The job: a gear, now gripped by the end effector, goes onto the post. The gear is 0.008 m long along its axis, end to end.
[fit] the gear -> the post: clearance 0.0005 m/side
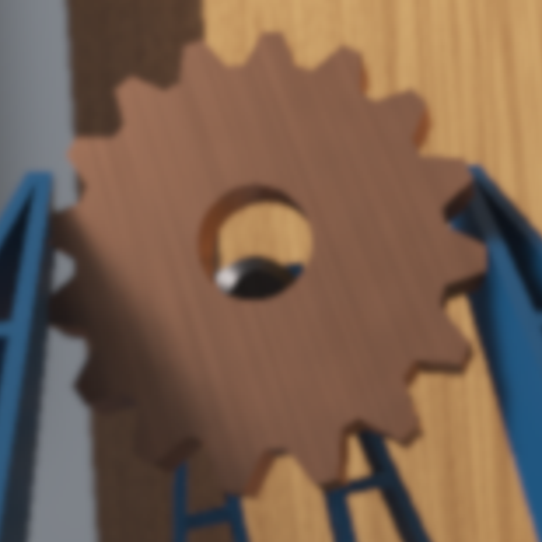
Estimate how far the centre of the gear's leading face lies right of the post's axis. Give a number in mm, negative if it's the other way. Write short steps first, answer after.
Leading end at (266, 258), post at (258, 302)
Gap along the axis ≈ 14.4 mm
Pushed straight on, it lands at (259, 276)
Its miss has a component of 1.8 px right
Scale that way ≈ 8.08 px/mm
Offset = 1.8 / 8.08 = 0.2 mm
=> 0.2
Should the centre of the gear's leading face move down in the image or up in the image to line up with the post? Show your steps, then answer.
Leading end at (266, 258), post at (258, 302)
Gap along the axis ≈ 14.4 mm
Pushed straight on, it lands at (259, 276)
Its miss has a component of 26.0 px up in the image
Scale that way ≈ 8.48 px/mm
Offset = 26.0 / 8.48 = 3.1 mm
=> down
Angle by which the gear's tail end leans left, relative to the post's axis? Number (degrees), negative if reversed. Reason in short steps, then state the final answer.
Leading end at (266, 258)
10 mm back along its center line: (250, 236)
If it were straight, that would be at (271, 244)
The difference has a component of 21.1 px left
At about 9.27 px/mm, that's 21.1 / 9.27 = 2.3 mm
Its tail end leans asin(2.3 / 10) = 13° that way, so its leading end points right
=> 13
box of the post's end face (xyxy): [227, 269, 289, 335]
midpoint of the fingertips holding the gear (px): (252, 205)
